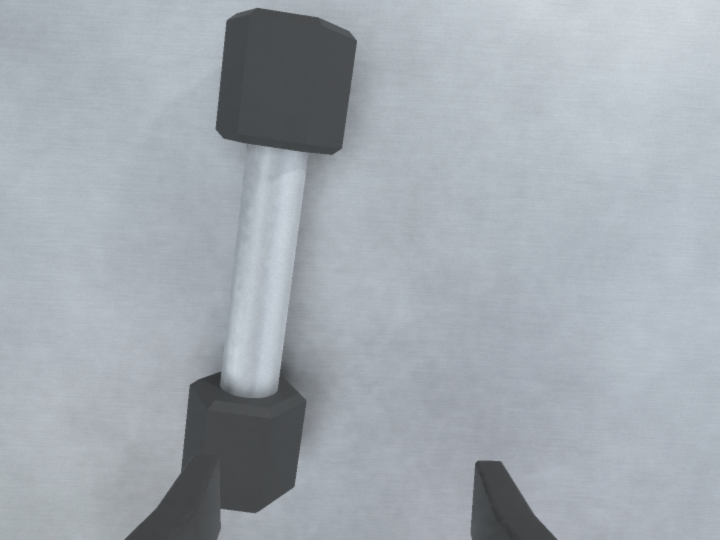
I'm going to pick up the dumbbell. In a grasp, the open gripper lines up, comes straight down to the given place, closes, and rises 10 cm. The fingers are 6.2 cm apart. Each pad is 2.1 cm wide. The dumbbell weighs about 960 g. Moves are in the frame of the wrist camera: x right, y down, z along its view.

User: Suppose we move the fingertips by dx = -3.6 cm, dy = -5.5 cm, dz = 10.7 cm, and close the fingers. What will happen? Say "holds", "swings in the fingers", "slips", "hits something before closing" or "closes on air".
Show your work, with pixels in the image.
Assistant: Open fingertips: [190, 268] and [340, 272]
Their height above the table: 1.6 cm
Way in: clear.
The fingers overlap it by 1.7 cm from their tips.
Width at the pads: 2.6 cm
Once gripped, the pads press on it about 5° from head-on.
Weight: about 960 g
Center of mass: [263, 271], 0.1 cm horizontally from the middle of where it's gripped
The pads can hold that.
Answer: holds
